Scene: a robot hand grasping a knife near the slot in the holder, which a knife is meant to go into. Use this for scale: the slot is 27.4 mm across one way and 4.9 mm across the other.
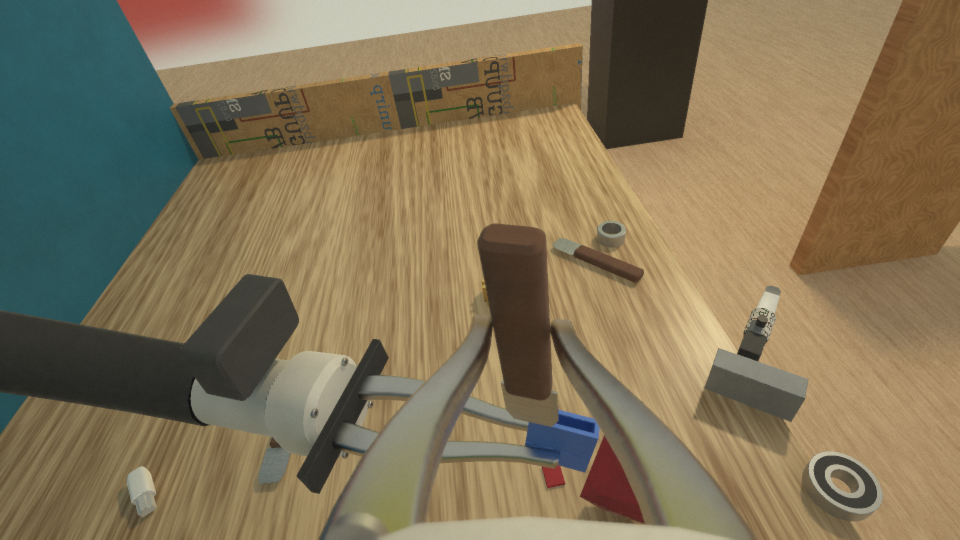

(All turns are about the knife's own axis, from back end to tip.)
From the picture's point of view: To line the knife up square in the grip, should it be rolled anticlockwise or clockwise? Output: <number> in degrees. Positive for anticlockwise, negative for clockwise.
13
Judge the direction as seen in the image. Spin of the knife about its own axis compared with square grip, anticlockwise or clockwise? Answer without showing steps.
Clockwise
